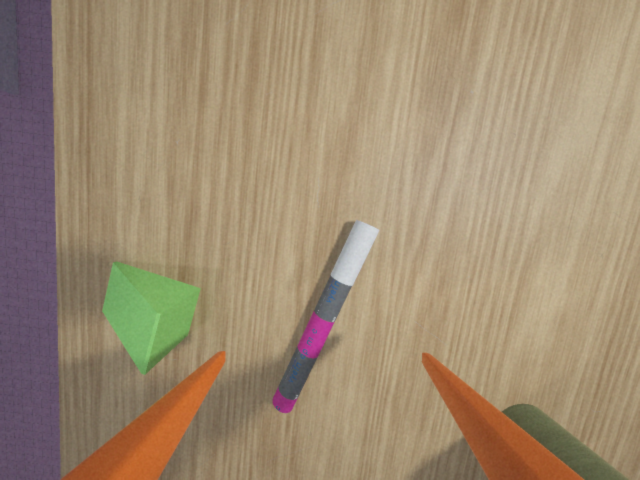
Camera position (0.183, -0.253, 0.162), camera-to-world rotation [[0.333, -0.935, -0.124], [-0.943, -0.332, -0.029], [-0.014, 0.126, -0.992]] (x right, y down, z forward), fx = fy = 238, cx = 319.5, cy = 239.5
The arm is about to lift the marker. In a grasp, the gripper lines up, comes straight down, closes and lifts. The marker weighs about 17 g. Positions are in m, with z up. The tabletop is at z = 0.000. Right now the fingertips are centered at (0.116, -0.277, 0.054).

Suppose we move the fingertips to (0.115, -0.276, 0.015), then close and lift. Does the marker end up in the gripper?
No.

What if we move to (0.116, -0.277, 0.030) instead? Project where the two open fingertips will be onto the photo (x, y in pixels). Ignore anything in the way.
(241, 331) and (405, 332)

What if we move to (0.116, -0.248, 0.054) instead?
(167, 336) and (364, 337)

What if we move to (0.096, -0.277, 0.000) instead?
(247, 335) and (380, 335)
